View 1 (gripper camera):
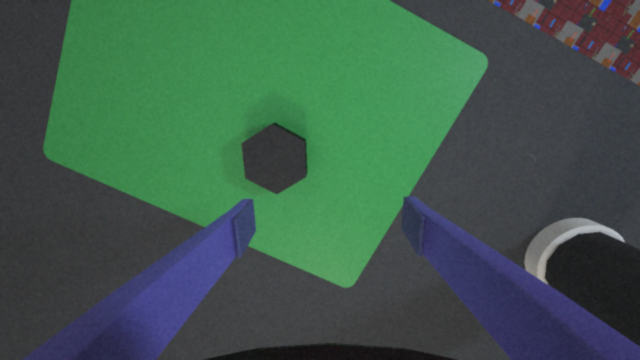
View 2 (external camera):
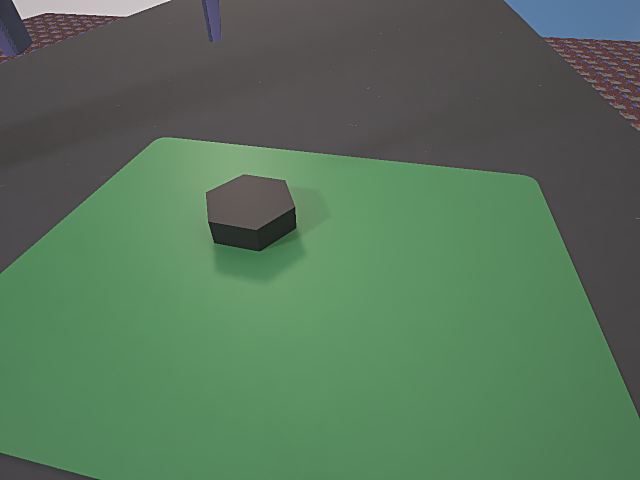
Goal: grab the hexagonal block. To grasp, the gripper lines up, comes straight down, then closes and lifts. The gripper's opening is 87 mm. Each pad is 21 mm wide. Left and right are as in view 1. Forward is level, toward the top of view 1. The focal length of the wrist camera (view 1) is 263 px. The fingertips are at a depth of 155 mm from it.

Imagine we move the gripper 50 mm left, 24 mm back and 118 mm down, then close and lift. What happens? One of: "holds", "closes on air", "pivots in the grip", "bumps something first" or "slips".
slips

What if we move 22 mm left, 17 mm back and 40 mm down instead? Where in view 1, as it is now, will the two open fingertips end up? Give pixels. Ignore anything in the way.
(241, 213) and (355, 212)

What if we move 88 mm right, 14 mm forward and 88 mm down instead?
(377, 162) and (476, 160)

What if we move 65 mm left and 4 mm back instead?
(149, 219) and (292, 217)

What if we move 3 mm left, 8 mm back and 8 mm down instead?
(253, 221) and (392, 220)
